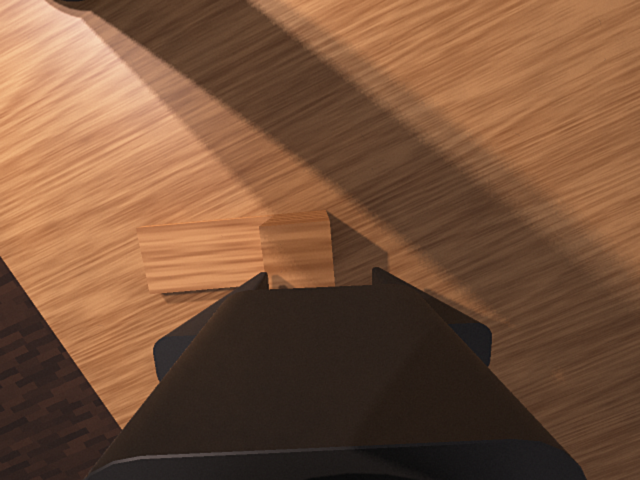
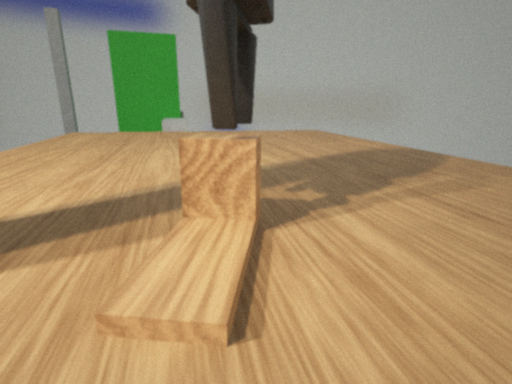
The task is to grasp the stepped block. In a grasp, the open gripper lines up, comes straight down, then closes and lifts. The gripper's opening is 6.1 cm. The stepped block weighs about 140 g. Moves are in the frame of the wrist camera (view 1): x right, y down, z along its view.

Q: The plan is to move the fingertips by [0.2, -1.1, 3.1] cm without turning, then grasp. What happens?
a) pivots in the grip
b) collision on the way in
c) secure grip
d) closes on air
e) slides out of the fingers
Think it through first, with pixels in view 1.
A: Open fingertips: [279, 262] and [366, 258]
Their height above the table: 4.6 cm
Way in: a finger hits the stepped block at [268, 283].
Answer: b

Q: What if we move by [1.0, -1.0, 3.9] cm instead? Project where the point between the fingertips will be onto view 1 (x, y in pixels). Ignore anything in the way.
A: [334, 262]

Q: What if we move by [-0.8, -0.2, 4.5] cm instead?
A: [309, 272]
